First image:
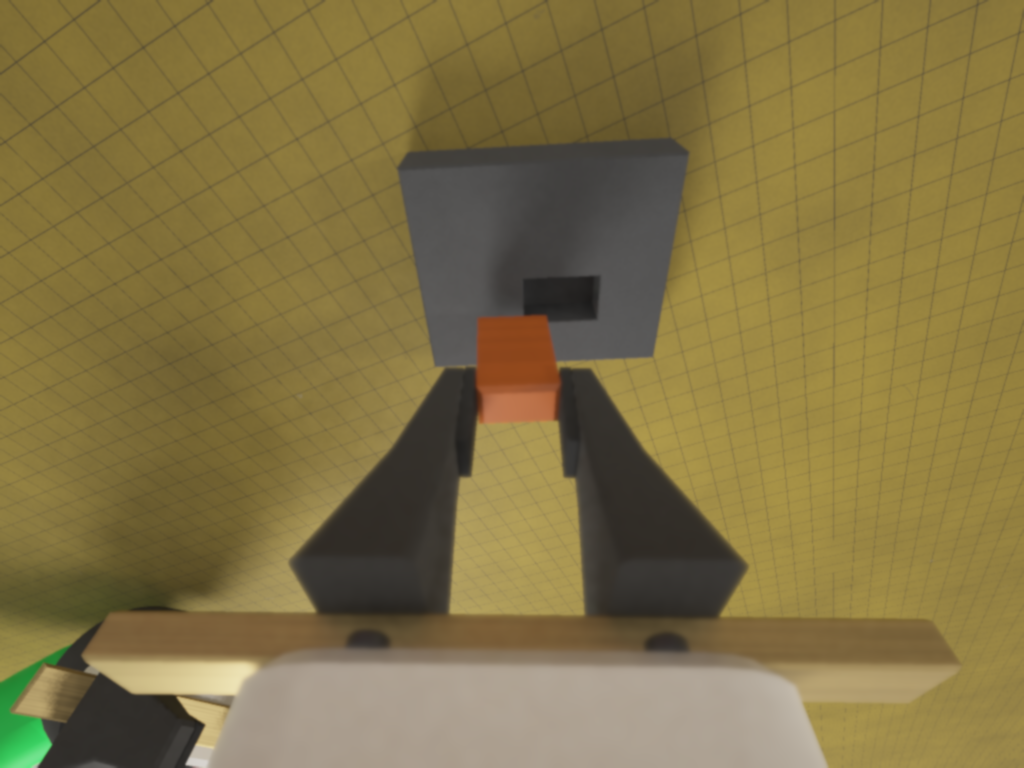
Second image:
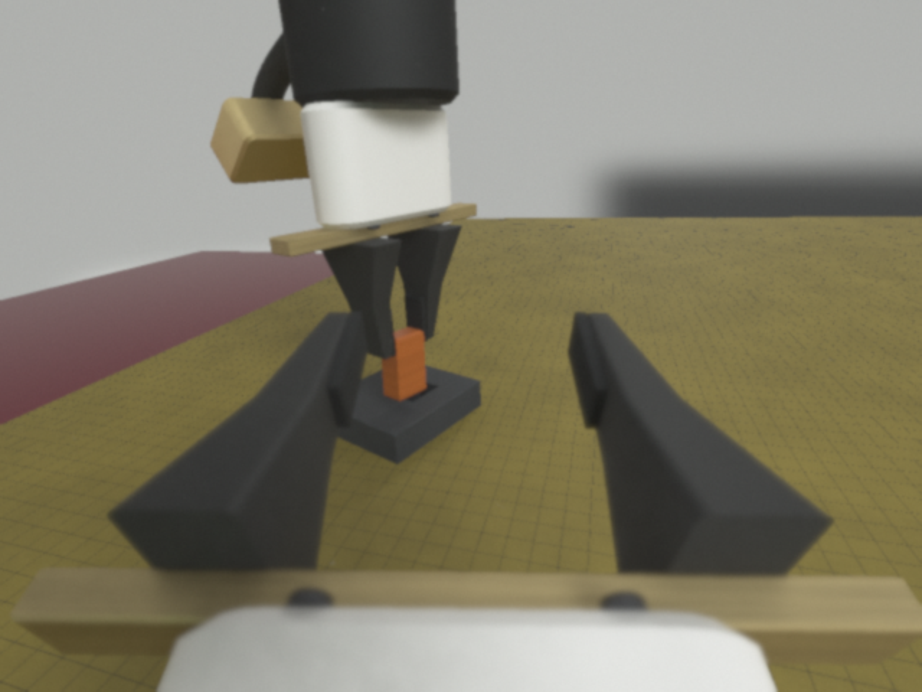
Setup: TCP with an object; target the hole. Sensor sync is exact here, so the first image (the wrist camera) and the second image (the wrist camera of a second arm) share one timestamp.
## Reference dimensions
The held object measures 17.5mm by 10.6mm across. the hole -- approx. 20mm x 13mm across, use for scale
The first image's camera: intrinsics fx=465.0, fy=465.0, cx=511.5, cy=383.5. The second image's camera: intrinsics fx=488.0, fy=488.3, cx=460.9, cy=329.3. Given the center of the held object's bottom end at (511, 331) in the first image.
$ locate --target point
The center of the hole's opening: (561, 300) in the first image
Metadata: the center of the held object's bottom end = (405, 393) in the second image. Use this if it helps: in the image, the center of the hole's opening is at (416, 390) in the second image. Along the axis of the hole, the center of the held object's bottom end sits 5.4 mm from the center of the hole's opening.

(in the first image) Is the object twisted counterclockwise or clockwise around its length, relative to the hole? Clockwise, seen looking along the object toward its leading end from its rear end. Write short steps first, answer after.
Across its leading end, its midline runs from (483, 332) to (540, 330)
Matched to the hole, that would run from (483, 333) to (540, 329)
So it's rolled about 2° clockwise
Answer: clockwise
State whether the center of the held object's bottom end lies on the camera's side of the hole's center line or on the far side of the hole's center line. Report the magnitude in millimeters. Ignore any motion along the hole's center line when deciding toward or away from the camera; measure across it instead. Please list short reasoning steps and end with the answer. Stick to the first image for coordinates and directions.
The first image: leading end at (511, 331), hole at (561, 300)
The second image: leading end at (405, 393), hole at (416, 390)
Let g be the gap along the axis, d the offset away from the first image's camera, and s the offset to the right in the first image
s ≈ -13.8 mm
In the first image it looks 5.3 mm out along the axis: 0.49 g + 0.87 d + 0.1 s = 5.3
In the second image it looks -1.1 mm out along the axis: 0.9 g - 0.28 d + 0.34 s = -1.1
Solving: g = 5.4 mm, d = 4.6 mm
Answer: far side, 4.6 mm
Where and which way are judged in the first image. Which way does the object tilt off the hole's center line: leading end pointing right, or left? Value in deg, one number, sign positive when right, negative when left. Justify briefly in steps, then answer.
Leading end at (511, 331)
30 mm back along its center line: (518, 406)
If it were straight, that would be at (513, 407)
The difference has a component of 5.7 px right
At about 4.68 px/mm, that's 5.7 / 4.68 = 1.2 mm
Its rear end leans asin(1.2 / 30) = 2° that way, so its leading end points left
Answer: -2
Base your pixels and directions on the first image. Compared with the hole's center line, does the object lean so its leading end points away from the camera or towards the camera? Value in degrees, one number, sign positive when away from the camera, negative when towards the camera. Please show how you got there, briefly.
If it were straight, the object would be seen about 33° from end-on
It's seen about 32° from end-on
Its rear end leans 33 - 32 = 1° towards the camera, so its leading end points away from the camera
Answer: 1
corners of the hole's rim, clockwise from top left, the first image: (522, 279), (600, 275), (597, 319), (524, 323)
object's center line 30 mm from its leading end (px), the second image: (402, 333)
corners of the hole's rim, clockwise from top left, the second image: (393, 394), (419, 380), (438, 386), (412, 401)
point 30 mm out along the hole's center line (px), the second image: (412, 334)
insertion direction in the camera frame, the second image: [0.04, 0.94, 0.33]
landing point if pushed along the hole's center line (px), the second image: (406, 403)
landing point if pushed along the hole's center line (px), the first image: (511, 320)
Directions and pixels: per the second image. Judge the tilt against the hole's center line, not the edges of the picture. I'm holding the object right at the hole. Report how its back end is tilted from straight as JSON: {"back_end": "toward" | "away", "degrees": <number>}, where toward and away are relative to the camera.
{"back_end": "away", "degrees": 2}
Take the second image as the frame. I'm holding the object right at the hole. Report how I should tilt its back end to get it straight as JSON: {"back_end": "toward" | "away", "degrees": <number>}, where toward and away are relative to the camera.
{"back_end": "toward", "degrees": 2}
